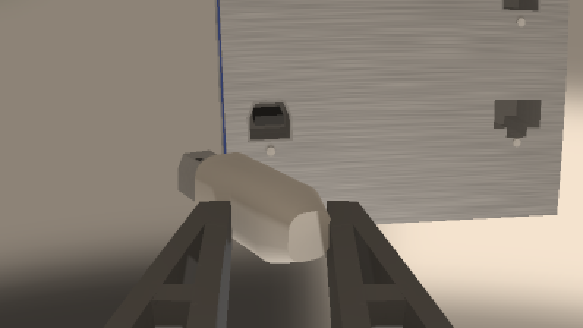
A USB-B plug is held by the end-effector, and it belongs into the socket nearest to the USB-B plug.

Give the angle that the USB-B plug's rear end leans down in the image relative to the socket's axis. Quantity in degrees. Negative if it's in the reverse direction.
2
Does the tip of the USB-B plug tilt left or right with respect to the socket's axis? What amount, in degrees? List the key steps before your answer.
Tip at [196, 169]
30 mm back along its center line: [272, 214]
If it were straight, that would be at [192, 217]
The difference has a component of 80.8 px right
At about 6.22 px/mm, that's 80.8 / 6.22 = 13.0 mm
Its rear end leans asin(13.0 / 30) = 26° that way, so its tip points left
Final answer: 26° left
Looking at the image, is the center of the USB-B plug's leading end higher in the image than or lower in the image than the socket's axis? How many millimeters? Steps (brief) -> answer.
Tip at [196, 169], socket at [269, 121]
Gap along the axis ≈ 19.2 mm
Pushed straight in, it lands at [198, 147]
Its miss has a component of 25.0 px down in the image
Scale that way ≈ 4.44 px/mm
Offset = 25.0 / 4.44 = 5.6 mm
Final answer: 5.6 mm lower
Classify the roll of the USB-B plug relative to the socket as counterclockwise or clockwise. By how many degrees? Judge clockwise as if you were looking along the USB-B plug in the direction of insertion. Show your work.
Across its tip, its midline runs from [195, 151] to [196, 187]
Matched to the socket, that would run from [195, 151] to [197, 187]
So it's rolled about 2° clockwise
Final answer: 2° clockwise
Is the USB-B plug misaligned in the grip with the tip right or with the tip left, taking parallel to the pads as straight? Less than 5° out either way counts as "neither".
left
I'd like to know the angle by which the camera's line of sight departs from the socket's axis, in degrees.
12
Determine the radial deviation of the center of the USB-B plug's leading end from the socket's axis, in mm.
16.8
